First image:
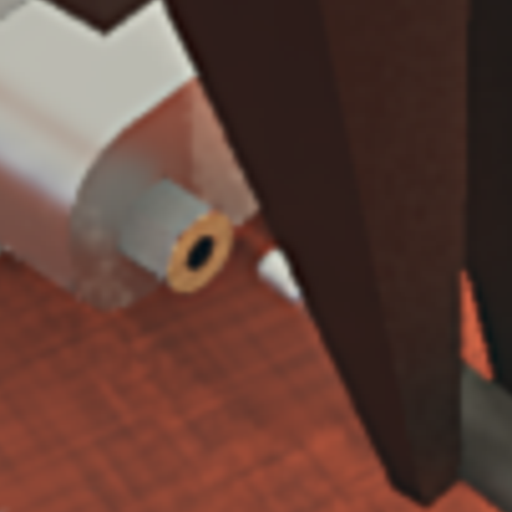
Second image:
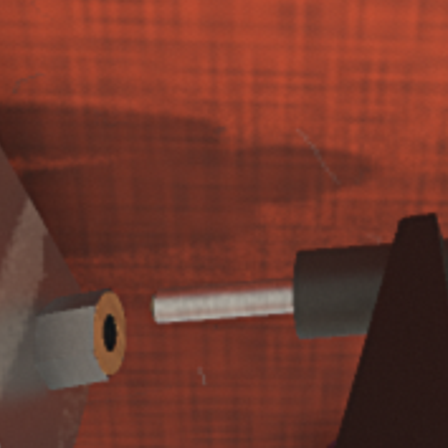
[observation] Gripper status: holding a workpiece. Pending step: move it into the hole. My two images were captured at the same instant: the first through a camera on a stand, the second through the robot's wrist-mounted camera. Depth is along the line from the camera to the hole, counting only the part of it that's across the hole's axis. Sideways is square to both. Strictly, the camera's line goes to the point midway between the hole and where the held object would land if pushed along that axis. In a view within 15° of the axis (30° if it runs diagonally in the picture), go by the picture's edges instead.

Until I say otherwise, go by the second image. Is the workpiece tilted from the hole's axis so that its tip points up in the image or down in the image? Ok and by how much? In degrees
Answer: up, 5°
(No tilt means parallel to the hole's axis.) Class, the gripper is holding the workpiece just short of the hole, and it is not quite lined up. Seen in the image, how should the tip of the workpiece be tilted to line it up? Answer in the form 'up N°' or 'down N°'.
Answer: down 5°
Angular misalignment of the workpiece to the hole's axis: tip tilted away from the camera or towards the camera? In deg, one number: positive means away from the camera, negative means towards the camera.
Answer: -4
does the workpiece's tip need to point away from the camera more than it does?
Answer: yes
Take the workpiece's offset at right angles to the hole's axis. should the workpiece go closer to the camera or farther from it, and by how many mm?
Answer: farther from the camera, 2.8 mm
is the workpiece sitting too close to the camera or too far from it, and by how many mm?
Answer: too close to the camera, 2.8 mm
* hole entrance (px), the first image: [200, 252]
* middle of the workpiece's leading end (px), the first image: [269, 263]
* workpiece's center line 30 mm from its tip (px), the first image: [449, 408]
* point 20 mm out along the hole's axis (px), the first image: [333, 339]
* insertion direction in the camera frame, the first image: [-0.77, -0.46, 0.45]
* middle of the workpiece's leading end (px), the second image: [154, 305]
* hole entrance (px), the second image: [109, 332]
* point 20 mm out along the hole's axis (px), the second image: [265, 304]
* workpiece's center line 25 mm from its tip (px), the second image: [357, 289]
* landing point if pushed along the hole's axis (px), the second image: [99, 315]
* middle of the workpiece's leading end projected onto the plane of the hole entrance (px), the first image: [223, 233]
